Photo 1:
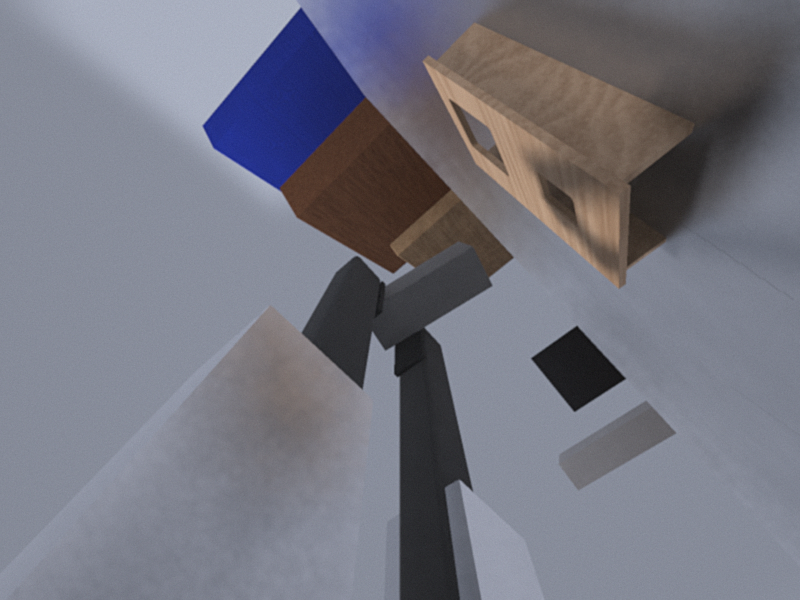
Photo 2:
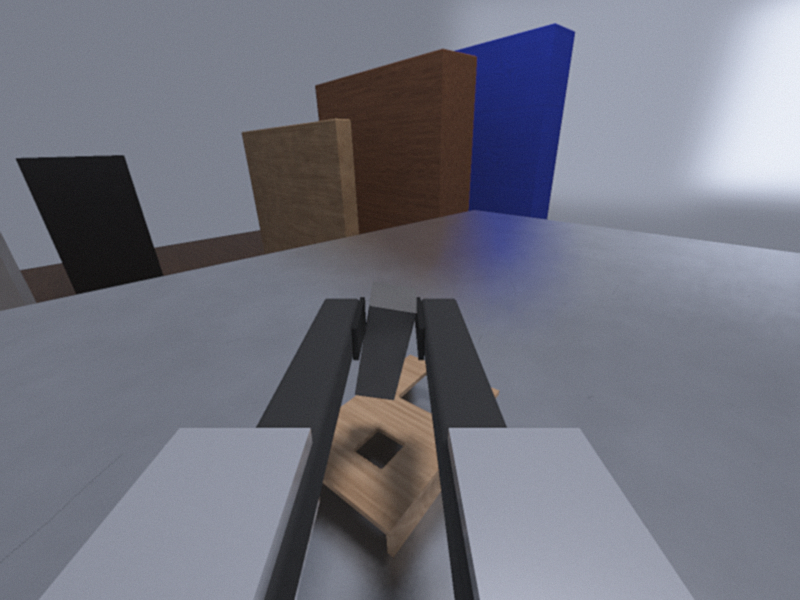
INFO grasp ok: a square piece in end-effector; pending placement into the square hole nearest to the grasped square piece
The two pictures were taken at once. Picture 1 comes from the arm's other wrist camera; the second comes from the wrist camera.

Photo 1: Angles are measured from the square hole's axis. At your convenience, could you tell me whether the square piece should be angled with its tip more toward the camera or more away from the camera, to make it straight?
Toward
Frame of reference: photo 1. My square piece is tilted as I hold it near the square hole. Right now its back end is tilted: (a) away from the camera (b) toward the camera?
b
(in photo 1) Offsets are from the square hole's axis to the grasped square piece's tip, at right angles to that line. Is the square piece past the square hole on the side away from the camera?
Yes
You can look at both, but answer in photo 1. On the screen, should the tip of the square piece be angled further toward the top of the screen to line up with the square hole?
Yes
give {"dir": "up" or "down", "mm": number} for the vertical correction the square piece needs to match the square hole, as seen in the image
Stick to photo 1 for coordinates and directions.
{"dir": "down", "mm": 0.9}
